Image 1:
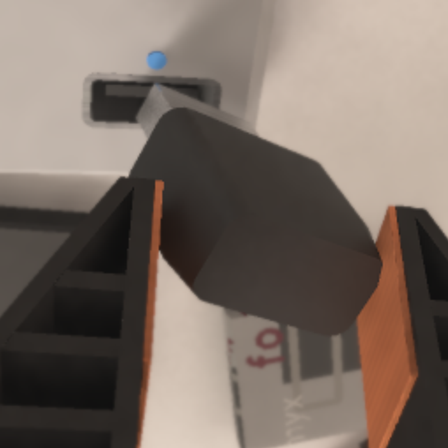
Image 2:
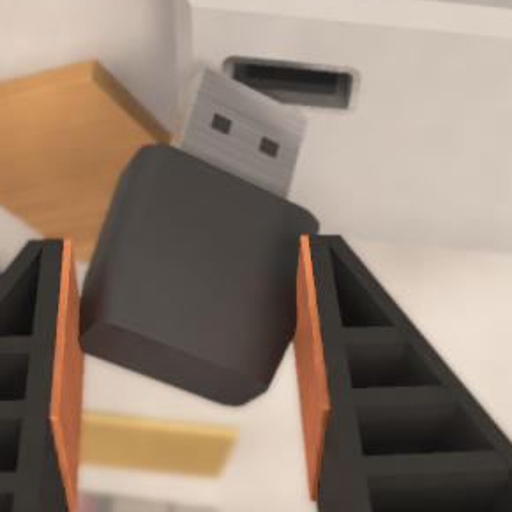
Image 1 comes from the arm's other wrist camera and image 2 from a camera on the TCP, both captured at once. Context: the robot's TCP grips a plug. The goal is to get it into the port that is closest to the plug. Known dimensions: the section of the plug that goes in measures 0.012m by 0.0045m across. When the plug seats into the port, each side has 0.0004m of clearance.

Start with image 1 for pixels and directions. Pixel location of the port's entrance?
x=152, y=103

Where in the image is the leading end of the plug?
x=194, y=120

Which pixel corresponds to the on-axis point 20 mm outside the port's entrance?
x=173, y=222

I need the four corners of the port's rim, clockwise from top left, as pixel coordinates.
x=91, y=78, x=215, y=85, x=209, y=125, x=89, y=121

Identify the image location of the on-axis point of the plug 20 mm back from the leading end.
x=254, y=217

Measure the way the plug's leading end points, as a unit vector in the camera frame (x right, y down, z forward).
[-0.43, -0.55, 0.71]

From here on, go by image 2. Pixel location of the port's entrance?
x=290, y=85

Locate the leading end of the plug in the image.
x=249, y=101

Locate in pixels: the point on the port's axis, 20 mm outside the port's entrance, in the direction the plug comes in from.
x=277, y=237

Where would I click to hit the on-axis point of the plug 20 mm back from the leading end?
x=200, y=268

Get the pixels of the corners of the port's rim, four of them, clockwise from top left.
x=229, y=61, x=354, y=73, x=349, y=109, x=229, y=98

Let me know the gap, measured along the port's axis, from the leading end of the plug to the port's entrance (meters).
0.003

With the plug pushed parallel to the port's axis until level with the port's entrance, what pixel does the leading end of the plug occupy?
x=251, y=81

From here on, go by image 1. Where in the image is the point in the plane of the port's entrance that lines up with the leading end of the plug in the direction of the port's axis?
x=191, y=105

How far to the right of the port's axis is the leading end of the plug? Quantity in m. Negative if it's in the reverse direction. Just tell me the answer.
0.004

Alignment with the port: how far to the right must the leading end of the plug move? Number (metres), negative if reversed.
-0.004

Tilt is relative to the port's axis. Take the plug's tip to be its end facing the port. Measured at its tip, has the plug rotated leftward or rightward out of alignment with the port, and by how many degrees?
Leftward, 9.8°

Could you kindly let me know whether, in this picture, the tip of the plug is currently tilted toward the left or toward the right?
The tip is tilted toward the left.

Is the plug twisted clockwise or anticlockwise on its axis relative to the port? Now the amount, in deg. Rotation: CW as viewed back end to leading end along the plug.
24.8° clockwise

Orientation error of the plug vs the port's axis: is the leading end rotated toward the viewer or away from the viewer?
away

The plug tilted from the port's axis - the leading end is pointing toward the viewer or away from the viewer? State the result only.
away

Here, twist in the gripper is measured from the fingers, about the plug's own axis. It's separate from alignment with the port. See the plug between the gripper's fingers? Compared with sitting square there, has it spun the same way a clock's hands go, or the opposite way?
It has spun the same way as a clock's hands, by 22.6°.

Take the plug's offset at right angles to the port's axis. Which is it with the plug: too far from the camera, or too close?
Too far from the camera, 1 mm.

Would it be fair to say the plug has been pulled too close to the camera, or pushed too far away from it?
pushed
